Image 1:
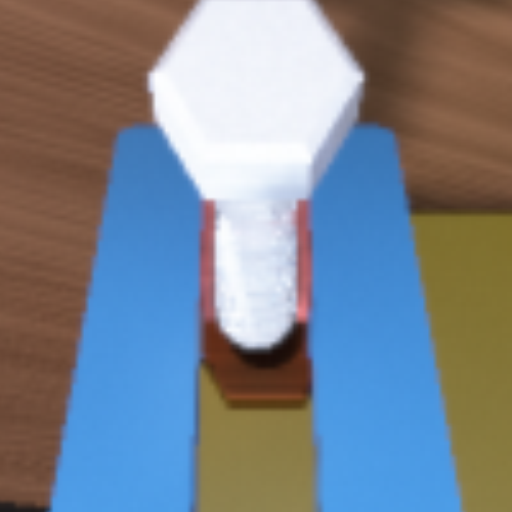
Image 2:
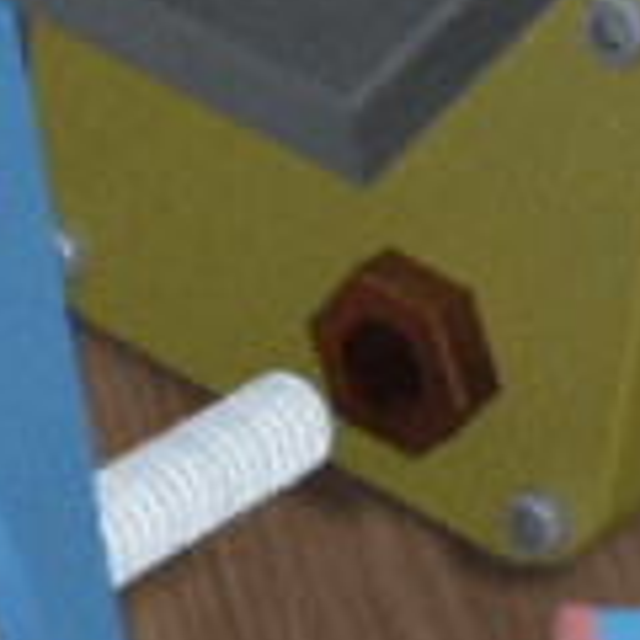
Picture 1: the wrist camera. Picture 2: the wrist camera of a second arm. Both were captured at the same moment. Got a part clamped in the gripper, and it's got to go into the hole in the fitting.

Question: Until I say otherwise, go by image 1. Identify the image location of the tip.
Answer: (256, 309)

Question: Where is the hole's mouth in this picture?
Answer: (265, 331)

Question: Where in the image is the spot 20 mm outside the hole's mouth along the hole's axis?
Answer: (267, 272)

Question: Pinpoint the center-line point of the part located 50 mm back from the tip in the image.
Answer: (256, 98)

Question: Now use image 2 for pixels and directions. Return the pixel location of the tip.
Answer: (293, 419)

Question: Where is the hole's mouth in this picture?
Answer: (381, 366)

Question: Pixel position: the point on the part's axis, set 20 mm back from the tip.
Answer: (114, 525)

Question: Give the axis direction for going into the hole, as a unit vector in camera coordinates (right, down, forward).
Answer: [0.68, -0.40, 0.61]

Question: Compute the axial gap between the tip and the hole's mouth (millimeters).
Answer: 11.8 mm

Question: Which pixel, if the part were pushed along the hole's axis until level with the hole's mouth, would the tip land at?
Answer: (393, 360)

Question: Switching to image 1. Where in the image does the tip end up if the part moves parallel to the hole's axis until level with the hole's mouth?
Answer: (256, 342)

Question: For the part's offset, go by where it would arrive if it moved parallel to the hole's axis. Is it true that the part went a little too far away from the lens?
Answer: No

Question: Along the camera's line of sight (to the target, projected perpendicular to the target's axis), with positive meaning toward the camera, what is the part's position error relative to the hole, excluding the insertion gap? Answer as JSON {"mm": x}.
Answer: {"mm": 1.1}

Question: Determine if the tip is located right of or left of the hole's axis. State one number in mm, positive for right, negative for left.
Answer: -1.0

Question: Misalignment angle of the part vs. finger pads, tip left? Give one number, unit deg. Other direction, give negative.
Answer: 0
